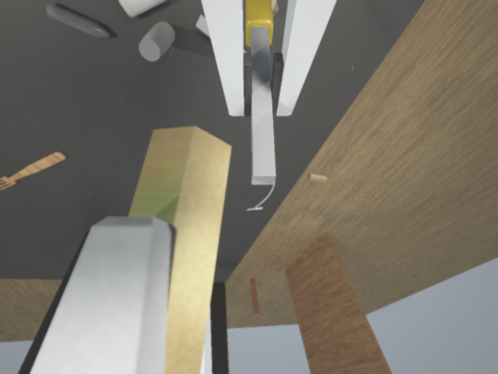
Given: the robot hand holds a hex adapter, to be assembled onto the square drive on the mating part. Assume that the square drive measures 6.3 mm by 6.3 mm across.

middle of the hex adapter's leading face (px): (193, 147)
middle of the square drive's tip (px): (263, 180)
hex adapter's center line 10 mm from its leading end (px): (183, 197)
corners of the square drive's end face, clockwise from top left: (252, 176), (276, 176), (273, 184), (251, 184)
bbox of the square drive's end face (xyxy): [251, 176, 276, 184]
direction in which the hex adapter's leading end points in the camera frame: [0.09, -0.94, 0.34]
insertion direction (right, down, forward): [0.00, -0.93, 0.36]

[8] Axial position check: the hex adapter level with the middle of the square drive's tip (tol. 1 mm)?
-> yes
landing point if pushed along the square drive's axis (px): (194, 143)
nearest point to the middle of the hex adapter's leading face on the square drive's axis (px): (263, 183)

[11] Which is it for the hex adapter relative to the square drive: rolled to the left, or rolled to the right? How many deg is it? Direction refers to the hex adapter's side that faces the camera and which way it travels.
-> 15° left

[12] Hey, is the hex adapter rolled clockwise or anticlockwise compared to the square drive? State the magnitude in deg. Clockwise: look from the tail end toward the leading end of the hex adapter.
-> 15° anticlockwise

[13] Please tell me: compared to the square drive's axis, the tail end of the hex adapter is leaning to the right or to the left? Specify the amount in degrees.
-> 5° left

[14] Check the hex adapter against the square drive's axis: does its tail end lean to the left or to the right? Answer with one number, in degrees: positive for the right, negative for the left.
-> -5

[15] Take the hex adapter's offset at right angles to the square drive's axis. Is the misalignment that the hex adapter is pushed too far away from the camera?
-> No

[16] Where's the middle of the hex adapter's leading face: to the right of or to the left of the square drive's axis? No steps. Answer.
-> left

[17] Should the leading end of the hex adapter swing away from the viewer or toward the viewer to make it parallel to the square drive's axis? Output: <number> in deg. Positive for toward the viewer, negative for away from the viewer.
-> -2
